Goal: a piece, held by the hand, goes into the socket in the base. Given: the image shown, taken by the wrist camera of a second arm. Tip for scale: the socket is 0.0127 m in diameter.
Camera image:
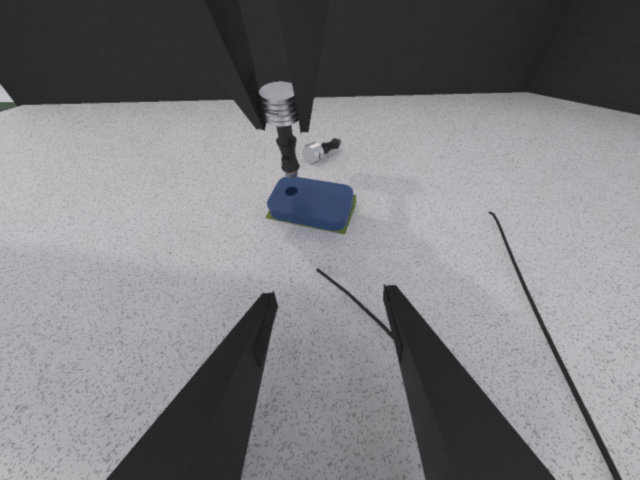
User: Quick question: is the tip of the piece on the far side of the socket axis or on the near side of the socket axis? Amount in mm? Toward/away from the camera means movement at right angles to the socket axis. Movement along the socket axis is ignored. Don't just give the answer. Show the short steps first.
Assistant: Tip at (291, 174), socket at (291, 191)
Gap along the axis ≈ 21.5 mm
Pushed straight in, it lands at (296, 192)
Its miss has a component of 2.0 px to the near side
Scale that way ≈ 0.75 px/mm
Offset = 2.0 / 0.75 = 2.7 mm
Final answer: near side, 2.7 mm
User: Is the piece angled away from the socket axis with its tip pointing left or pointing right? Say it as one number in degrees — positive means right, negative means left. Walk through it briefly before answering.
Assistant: Tip at (291, 174)
50 mm back along its center line: (282, 117)
If it were straight, that would be at (278, 117)
The difference has a component of 4.5 px right
At about 1.46 px/mm, that's 4.5 / 1.46 = 3.1 mm
Its rear end leans asin(3.1 / 50) = 4° that way, so its tip points left
Final answer: -4
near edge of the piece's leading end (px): (292, 178)
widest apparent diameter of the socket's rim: 13 px
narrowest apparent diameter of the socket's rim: 9 px
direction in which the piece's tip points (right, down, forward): [0.00, 0.55, 0.84]
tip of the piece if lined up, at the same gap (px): (286, 173)
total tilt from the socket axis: 4 deg
